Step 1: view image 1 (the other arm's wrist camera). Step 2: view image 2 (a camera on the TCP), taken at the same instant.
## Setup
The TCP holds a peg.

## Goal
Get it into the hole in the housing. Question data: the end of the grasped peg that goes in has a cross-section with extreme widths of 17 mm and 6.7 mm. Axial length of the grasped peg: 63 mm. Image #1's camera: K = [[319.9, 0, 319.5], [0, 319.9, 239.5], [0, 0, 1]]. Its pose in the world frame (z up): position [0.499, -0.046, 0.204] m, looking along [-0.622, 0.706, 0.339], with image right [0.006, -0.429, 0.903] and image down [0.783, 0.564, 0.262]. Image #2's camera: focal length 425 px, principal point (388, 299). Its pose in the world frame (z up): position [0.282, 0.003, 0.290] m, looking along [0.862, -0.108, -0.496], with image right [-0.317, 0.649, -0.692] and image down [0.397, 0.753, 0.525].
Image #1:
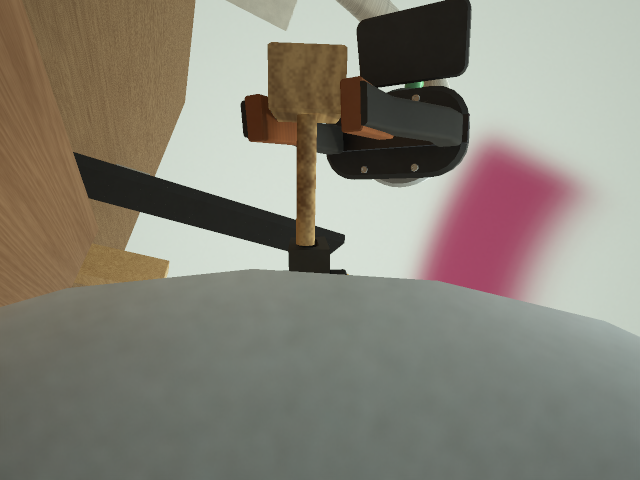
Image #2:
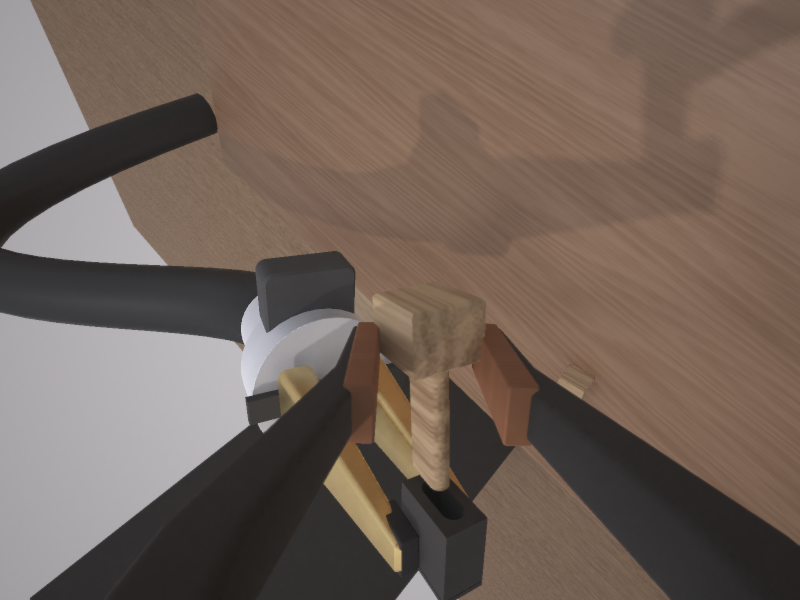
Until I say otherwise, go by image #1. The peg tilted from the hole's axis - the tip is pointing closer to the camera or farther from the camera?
Farther
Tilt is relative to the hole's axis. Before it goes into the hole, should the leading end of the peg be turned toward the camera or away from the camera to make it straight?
toward
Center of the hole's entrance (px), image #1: (308, 242)
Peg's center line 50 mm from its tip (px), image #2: (427, 337)
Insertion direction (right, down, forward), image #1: [0.01, 0.98, 0.19]
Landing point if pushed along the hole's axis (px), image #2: (430, 480)
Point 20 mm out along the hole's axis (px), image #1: (307, 192)
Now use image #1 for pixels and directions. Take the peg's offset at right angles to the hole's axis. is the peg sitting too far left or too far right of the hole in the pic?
too far left
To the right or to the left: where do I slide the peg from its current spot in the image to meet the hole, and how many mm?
To the right, 1 mm
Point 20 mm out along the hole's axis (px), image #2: (444, 446)
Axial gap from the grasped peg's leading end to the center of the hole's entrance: 3 mm
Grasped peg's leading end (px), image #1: (305, 240)
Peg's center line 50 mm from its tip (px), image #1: (307, 97)
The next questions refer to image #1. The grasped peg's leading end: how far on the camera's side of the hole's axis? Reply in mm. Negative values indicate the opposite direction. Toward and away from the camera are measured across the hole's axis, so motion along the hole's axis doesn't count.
9
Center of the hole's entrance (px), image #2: (442, 498)
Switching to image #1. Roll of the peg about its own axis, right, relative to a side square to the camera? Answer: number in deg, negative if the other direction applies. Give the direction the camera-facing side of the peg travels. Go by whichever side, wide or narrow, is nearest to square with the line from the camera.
-0.2
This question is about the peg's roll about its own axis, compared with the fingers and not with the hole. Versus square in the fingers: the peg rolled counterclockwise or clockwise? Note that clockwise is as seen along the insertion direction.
Counterclockwise
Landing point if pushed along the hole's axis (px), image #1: (305, 247)
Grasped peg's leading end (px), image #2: (430, 473)
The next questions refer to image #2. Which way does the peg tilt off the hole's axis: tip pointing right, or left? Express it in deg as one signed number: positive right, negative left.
2.6
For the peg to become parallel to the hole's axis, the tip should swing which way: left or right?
Left
